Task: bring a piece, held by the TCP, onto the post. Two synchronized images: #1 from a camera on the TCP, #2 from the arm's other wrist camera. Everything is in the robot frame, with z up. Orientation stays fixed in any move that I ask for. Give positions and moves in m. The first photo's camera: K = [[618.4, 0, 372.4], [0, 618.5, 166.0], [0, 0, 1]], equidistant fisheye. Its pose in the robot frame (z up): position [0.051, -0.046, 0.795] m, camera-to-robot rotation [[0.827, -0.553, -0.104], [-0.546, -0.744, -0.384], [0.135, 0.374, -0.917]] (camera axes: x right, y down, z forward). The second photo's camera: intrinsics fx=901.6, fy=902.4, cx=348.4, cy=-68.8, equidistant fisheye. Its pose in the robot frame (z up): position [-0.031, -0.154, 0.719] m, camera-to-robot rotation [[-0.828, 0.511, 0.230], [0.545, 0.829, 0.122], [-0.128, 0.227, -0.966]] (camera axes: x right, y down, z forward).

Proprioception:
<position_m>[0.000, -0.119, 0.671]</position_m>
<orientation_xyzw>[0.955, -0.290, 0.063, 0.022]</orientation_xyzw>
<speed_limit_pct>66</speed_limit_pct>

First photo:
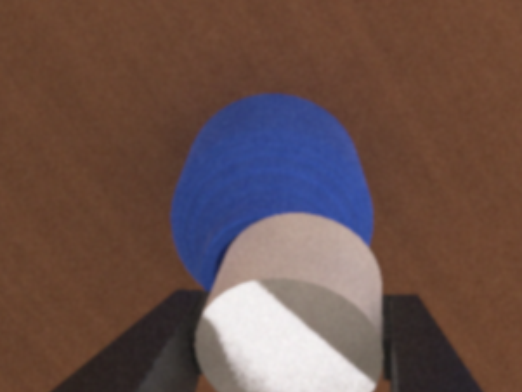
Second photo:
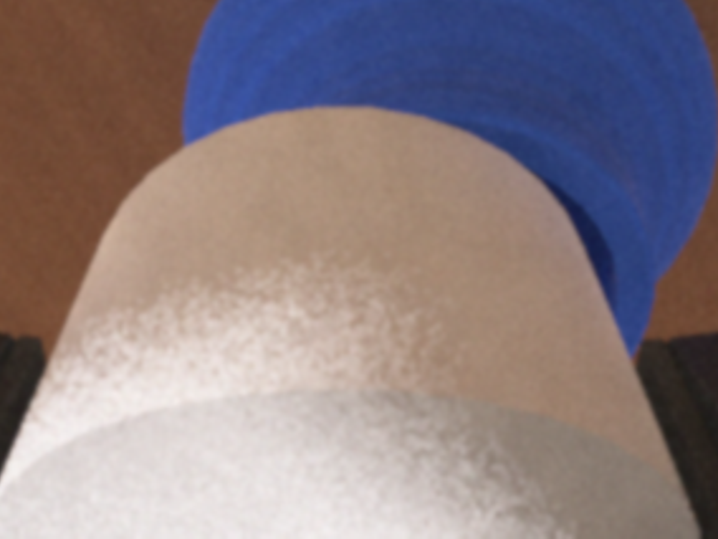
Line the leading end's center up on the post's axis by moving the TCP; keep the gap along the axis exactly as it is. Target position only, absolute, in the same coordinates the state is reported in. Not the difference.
[-0.007, -0.115, 0.671]
